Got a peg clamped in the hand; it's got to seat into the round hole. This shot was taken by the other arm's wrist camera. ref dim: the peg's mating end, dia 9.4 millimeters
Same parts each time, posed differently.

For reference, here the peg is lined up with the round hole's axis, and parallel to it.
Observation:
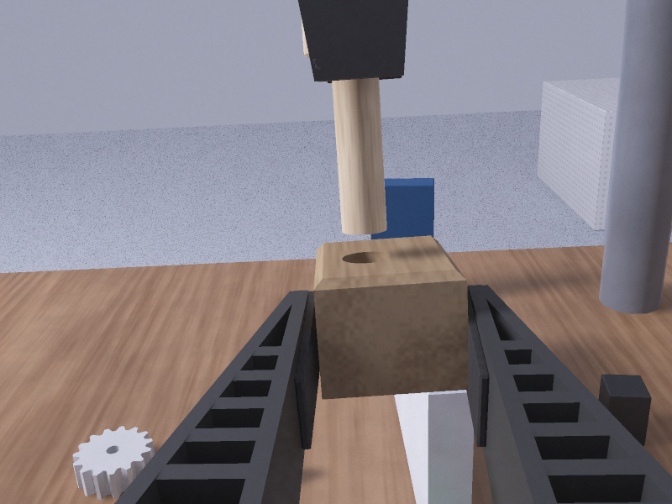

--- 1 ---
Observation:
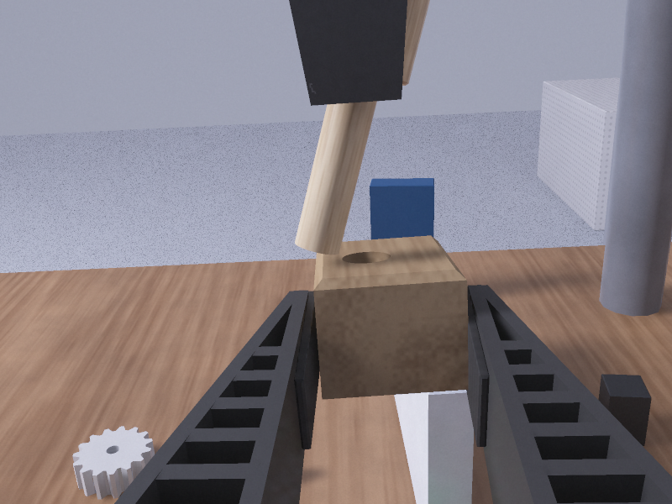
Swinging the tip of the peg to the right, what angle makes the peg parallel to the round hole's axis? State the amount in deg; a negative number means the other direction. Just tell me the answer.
18
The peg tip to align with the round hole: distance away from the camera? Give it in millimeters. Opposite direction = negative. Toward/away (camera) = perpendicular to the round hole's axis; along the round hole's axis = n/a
3.2
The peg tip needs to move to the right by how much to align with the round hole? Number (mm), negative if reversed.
10.1
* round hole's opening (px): (366, 257)
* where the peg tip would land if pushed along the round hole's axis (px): (318, 264)
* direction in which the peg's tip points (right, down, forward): [-0.24, 0.95, 0.21]
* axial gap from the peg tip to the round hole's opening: 3.5 mm

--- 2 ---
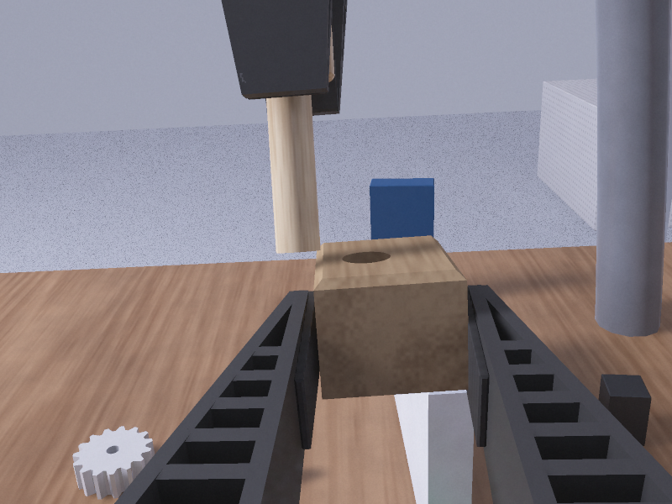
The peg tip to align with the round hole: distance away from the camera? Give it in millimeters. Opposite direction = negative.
-0.5
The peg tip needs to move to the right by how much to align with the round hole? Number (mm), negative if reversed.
14.2
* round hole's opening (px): (366, 257)
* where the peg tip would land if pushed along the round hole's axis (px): (299, 261)
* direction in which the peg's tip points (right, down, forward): [0.06, 1.00, 0.04]
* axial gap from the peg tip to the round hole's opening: 2.2 mm

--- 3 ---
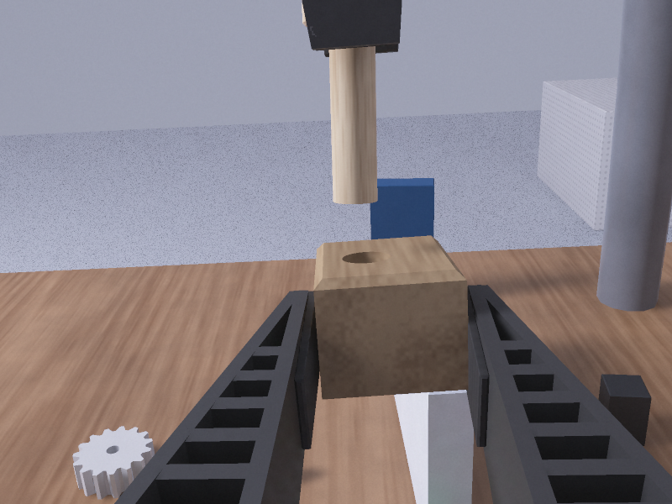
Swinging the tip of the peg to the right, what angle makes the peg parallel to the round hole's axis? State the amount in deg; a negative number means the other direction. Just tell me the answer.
2
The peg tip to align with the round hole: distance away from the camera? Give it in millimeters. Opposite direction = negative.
-2.9
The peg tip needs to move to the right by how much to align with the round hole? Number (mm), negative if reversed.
1.6
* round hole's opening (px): (366, 257)
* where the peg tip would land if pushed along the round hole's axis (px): (358, 254)
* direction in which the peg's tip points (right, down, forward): [0.03, 0.98, 0.22]
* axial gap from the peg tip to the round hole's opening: 11.7 mm
